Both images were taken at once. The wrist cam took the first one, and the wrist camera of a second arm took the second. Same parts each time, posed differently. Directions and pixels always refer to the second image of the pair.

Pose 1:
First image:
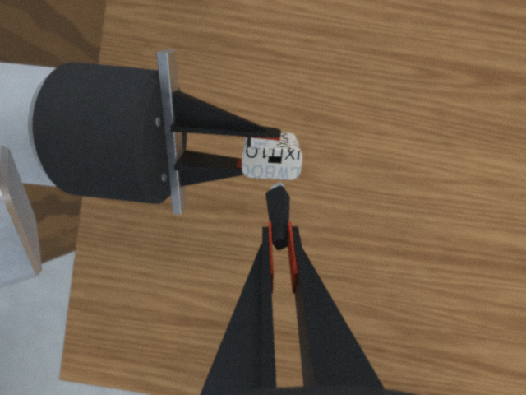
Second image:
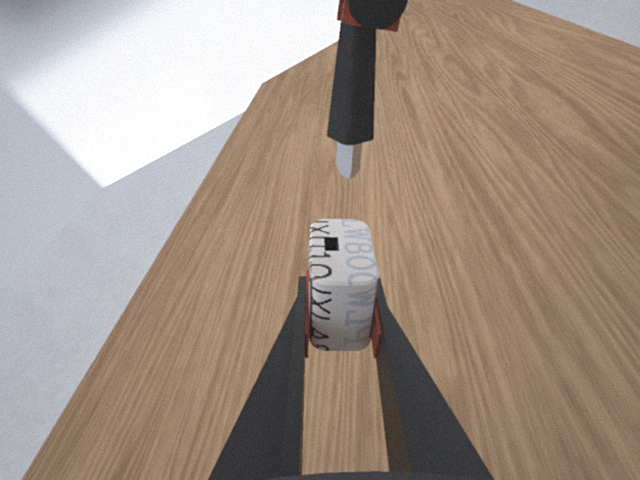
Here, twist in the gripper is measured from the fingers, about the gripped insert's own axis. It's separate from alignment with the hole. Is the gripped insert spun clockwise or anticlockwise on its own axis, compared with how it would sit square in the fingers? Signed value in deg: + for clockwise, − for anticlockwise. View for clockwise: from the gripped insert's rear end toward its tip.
-31
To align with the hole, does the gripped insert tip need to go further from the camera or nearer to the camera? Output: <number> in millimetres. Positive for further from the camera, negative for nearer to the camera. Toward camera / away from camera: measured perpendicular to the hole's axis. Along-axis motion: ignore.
0
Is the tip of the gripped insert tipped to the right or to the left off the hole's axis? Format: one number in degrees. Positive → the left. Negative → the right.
1
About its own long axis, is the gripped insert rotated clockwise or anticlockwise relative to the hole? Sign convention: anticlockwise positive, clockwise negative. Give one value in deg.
35
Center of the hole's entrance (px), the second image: [331, 243]
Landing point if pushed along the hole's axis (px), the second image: [343, 243]
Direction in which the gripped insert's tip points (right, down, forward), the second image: [-0.02, 0.81, 0.58]

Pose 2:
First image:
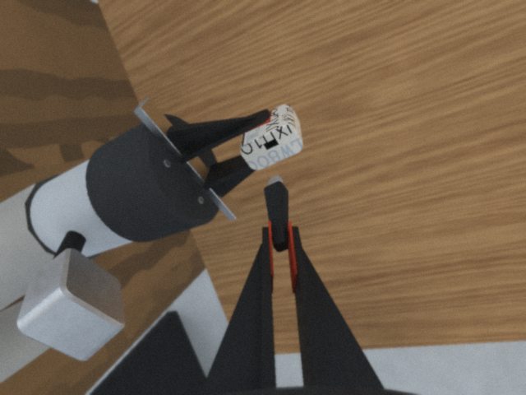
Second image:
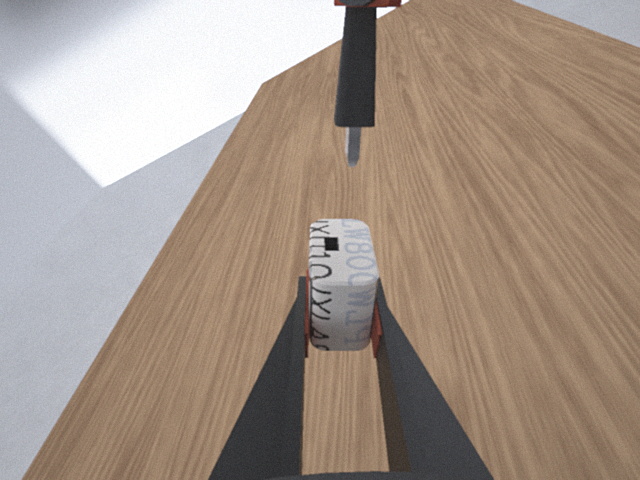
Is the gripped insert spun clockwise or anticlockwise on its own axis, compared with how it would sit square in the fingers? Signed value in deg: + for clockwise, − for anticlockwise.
-31
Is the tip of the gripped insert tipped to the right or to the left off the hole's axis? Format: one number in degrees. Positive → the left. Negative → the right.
0
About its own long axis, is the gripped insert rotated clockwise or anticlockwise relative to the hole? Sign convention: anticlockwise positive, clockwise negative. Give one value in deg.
2
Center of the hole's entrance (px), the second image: [331, 243]
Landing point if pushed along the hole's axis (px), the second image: [346, 244]
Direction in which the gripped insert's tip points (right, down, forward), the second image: [-0.01, 0.86, 0.52]

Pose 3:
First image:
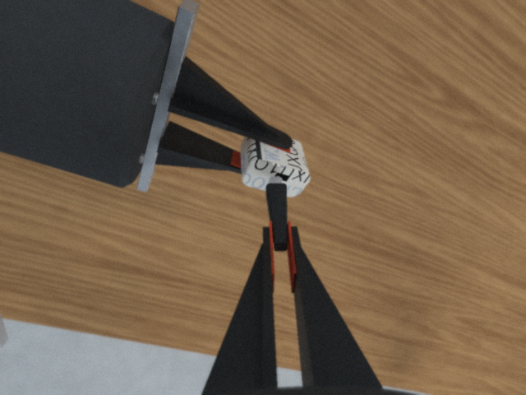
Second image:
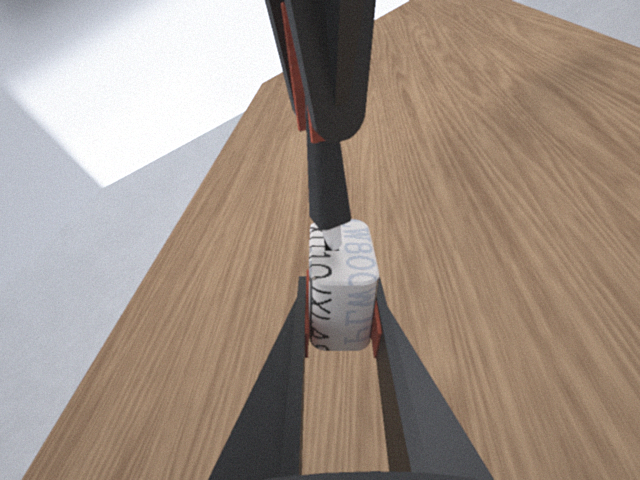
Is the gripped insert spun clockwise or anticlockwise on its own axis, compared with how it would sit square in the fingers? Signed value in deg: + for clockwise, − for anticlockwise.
0
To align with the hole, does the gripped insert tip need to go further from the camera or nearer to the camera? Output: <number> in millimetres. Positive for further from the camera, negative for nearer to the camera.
4
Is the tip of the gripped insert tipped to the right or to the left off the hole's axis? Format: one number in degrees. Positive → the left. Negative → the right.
-6
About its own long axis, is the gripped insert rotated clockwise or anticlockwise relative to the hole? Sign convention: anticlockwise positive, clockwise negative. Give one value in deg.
25
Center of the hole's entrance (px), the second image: [331, 243]
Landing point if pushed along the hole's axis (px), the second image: [332, 251]
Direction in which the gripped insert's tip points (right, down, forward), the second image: [0.09, 0.76, 0.65]

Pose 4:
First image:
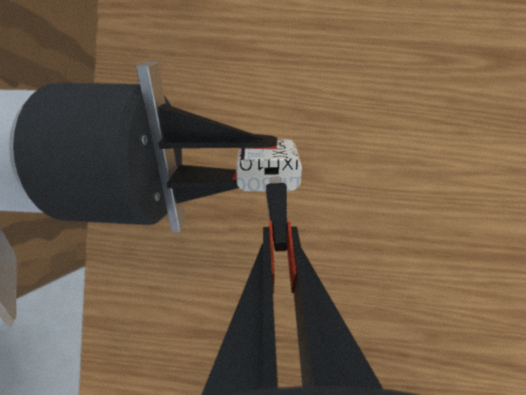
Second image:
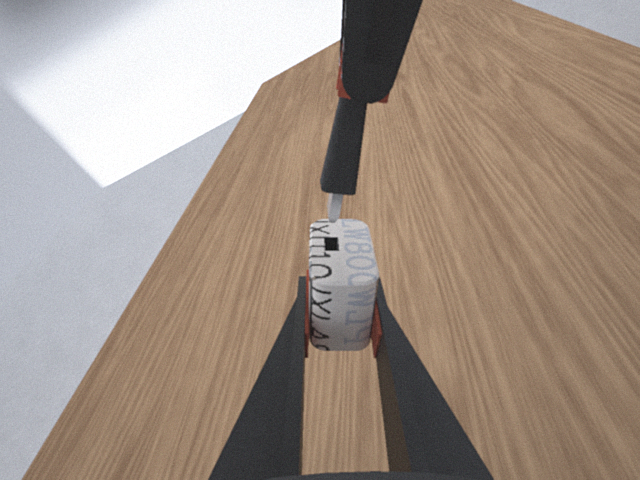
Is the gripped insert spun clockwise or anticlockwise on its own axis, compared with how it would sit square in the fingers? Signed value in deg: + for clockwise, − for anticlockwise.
-3
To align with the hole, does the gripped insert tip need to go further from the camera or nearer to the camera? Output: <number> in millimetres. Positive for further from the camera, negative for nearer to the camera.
-1
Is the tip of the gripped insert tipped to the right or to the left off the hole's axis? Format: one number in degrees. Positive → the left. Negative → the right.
7
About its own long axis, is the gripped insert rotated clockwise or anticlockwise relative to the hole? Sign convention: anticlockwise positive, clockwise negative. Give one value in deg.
3
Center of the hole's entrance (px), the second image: [331, 243]
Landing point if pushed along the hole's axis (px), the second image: [330, 241]
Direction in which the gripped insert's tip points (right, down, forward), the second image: [-0.14, 0.82, 0.55]
